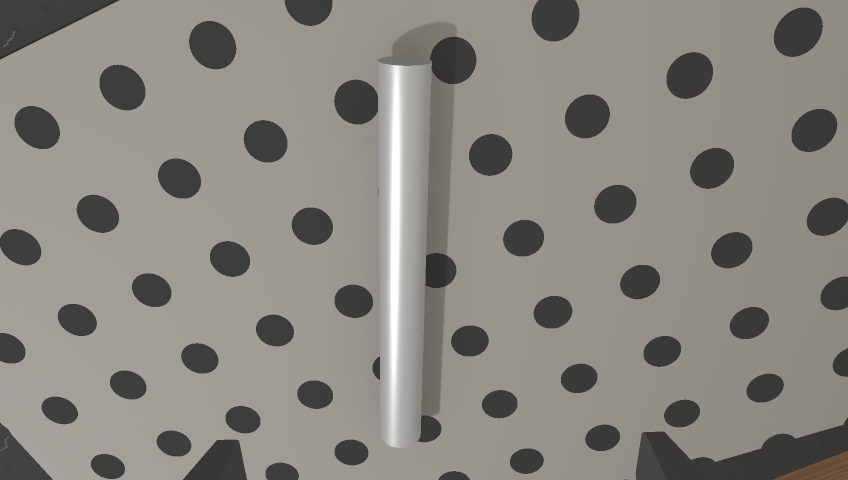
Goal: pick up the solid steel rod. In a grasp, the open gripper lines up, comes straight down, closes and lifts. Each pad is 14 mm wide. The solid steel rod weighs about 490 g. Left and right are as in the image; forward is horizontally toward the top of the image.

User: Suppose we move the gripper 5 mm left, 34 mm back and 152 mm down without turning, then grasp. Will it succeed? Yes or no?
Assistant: Yes

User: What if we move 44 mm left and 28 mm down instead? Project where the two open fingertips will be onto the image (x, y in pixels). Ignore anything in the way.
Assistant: (94, 375) and (424, 368)

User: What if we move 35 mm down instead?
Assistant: (278, 358) and (597, 352)

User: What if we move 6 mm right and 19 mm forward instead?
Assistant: (262, 388) and (684, 380)

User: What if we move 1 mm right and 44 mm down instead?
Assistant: (288, 338) and (591, 331)

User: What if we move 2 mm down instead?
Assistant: (245, 453) and (635, 446)
